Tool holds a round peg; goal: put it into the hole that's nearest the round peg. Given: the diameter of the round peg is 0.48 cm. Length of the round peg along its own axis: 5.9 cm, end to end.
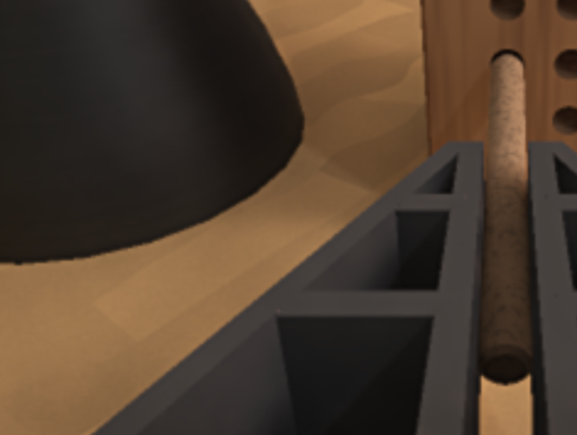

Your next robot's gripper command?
It's lined up and straight, so push it straight in.
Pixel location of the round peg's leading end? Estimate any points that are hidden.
(507, 68)
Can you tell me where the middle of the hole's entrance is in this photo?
(507, 64)
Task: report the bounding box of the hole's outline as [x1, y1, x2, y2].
[490, 49, 524, 79]
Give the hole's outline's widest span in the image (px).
34 px
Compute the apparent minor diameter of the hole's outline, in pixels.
31 px
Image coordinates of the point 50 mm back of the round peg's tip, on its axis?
(505, 296)
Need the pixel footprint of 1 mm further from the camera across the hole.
6.1
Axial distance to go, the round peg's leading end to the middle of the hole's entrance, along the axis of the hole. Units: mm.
1.4 mm
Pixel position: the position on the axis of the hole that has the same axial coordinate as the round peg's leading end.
(507, 68)
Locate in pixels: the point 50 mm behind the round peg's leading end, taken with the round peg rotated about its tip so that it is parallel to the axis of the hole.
(507, 296)
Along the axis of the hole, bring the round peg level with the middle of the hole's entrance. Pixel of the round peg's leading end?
(507, 64)
